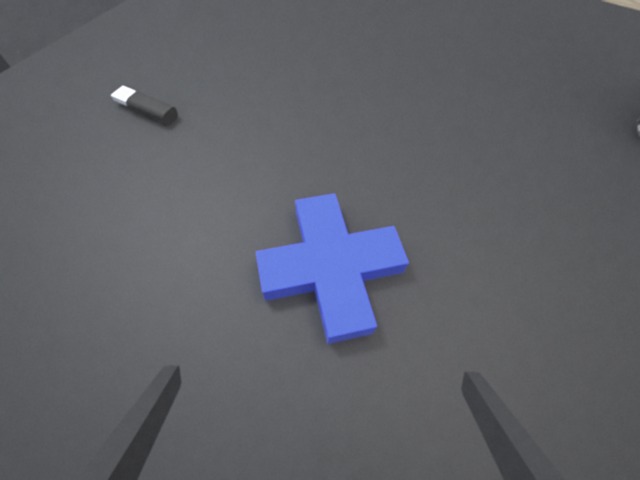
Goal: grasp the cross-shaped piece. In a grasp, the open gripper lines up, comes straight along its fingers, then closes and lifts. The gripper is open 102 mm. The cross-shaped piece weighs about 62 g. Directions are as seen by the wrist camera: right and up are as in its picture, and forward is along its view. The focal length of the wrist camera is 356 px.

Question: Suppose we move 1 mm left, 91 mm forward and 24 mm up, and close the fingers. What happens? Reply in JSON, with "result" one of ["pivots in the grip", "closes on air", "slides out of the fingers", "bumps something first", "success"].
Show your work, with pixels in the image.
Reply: Open fingertips: (237, 278) and (402, 283)
Their height above the table: 17 mm
Way in: clear.
The fingers overlap it by 2 mm from their tips.
They meet a corner or a slope.
That's too steep for friction to hold.
Answer: {"result": "slides out of the fingers"}

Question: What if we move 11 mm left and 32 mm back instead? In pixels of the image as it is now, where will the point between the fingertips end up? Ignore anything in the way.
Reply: (281, 422)

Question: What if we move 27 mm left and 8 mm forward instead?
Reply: (253, 368)

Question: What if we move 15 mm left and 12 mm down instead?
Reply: (281, 411)

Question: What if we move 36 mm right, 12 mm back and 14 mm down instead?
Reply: (432, 434)
